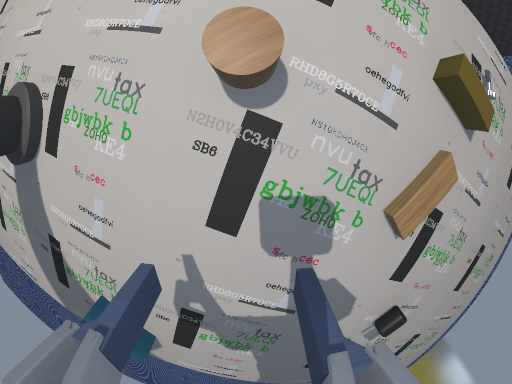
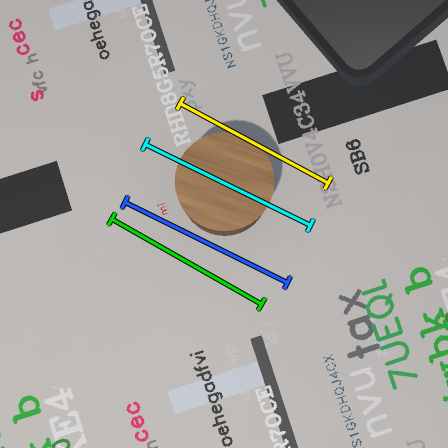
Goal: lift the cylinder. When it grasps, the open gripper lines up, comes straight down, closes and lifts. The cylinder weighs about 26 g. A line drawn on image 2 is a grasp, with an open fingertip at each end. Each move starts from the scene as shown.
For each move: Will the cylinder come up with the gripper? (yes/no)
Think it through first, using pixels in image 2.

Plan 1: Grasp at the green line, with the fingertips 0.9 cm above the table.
Open fingertips: (111, 219) and (261, 304)
Way in: clear.
Between the pads: nothing. They close 0.6 cm to the side of it.
Answer: no

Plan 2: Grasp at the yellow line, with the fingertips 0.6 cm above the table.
Open fingertips: (180, 103) and (328, 183)
Way in: clear.
The fingers overlap it by 2.8 cm from their tips.
They only catch its edge, so the first finger pushes it aside.
Answer: no

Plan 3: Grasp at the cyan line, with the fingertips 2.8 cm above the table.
Open fingertips: (145, 144) and (310, 225)
Way in: clear.
The fingers overlap it by 0.6 cm from their tips.
Width at the pads: 3.9 cm
Once gripped, the pads press on it head-on.
Weight: about 26 g
Center of mass: (224, 187), 0.0 cm horizontally from the middle of where it's gripped
The pads can hold that.
Answer: yes
